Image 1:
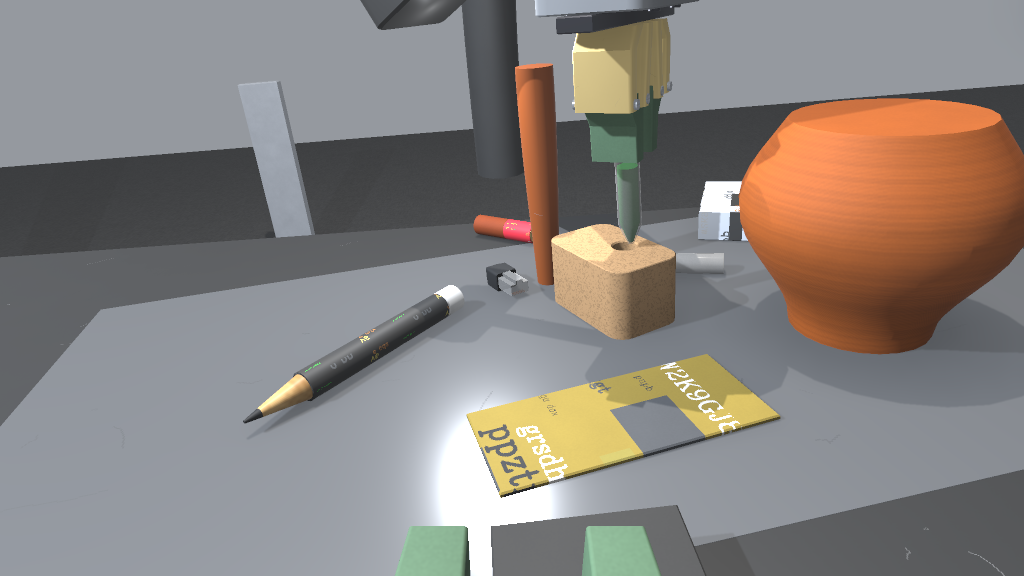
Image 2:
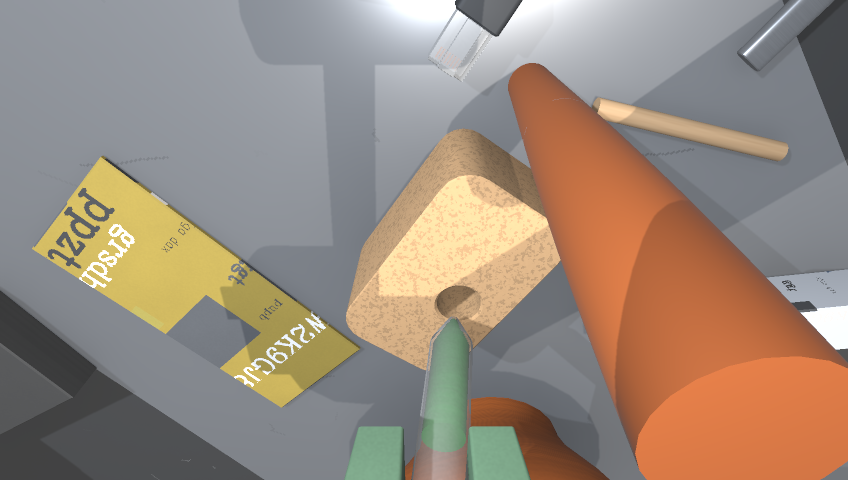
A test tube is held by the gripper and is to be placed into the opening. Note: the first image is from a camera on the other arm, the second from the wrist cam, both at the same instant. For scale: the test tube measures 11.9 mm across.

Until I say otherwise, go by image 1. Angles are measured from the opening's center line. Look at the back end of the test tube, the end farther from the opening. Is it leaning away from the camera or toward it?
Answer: Toward it

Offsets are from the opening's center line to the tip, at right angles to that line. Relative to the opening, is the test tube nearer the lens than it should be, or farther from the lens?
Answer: Nearer

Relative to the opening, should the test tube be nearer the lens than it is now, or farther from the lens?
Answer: Farther

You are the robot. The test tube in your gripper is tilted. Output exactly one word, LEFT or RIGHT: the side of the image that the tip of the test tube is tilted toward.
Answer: RIGHT

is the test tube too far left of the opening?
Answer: no

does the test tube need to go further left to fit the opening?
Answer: yes
